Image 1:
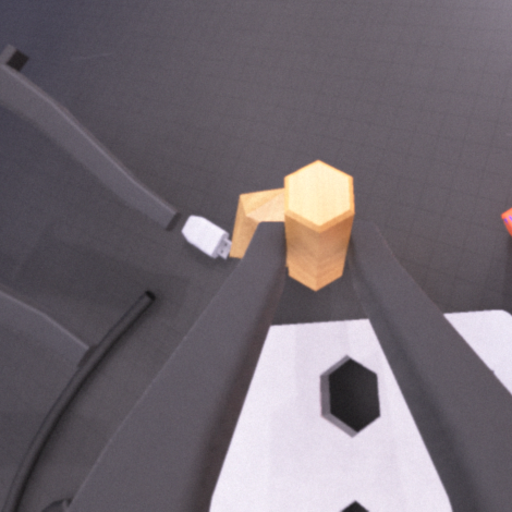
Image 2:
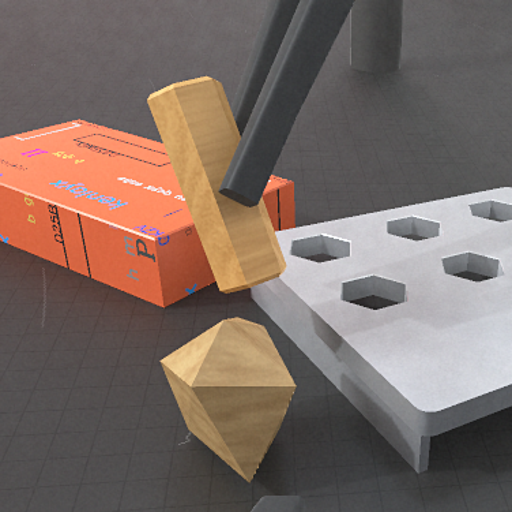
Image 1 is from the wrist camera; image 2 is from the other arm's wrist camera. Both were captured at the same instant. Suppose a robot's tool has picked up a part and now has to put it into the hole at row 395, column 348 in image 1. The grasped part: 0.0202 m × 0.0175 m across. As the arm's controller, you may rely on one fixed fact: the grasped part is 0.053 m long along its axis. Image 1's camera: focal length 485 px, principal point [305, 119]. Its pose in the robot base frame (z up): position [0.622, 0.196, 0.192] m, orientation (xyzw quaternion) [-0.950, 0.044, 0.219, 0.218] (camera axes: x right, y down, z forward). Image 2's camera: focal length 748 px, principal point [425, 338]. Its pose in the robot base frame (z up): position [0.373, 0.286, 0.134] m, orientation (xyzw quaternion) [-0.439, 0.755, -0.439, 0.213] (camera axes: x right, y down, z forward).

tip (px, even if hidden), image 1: [315, 261]
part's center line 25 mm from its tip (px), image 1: [316, 234]
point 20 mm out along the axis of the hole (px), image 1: [323, 399]
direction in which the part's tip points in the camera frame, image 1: [0.00, 0.57, 0.82]
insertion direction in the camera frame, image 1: [0.44, 0.40, 0.81]
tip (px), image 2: [255, 282]
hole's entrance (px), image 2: [374, 291]
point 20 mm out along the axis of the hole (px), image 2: [376, 232]
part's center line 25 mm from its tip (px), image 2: [223, 194]
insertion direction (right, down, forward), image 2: [-0.06, 0.85, 0.52]
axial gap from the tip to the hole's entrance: 0.0145 m
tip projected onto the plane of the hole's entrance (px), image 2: [258, 327]
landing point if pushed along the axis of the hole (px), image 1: [331, 268]
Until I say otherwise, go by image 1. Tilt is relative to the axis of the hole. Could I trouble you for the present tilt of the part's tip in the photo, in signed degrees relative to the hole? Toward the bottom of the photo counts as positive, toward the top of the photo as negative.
+12°
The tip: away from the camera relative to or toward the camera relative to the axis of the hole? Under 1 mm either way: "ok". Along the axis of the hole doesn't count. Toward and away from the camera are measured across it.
away
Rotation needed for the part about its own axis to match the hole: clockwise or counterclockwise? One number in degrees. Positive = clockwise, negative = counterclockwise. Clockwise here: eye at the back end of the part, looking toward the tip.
0
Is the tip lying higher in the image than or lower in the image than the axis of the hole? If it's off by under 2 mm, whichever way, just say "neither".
higher
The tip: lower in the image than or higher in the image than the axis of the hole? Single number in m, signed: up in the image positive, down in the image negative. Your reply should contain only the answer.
0.0395
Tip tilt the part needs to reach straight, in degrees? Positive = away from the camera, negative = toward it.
-25°
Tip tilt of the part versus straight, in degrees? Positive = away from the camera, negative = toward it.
+25°
